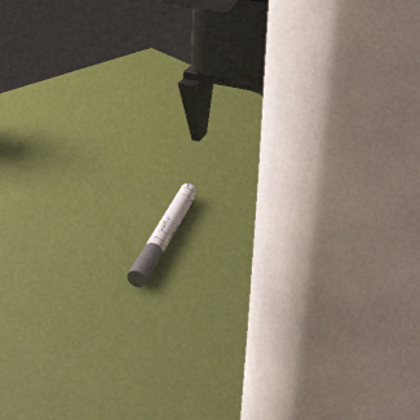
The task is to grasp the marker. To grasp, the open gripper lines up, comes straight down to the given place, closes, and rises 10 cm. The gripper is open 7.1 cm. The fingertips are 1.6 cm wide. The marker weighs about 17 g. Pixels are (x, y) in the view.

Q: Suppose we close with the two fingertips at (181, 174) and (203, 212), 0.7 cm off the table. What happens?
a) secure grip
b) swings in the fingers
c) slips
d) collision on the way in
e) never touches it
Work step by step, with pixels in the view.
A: Way in: clear.
The fingers overlap it by 1.0 cm from their tips.
They meet a corner or a slope.
That's too steep for friction to hold.
Answer: c
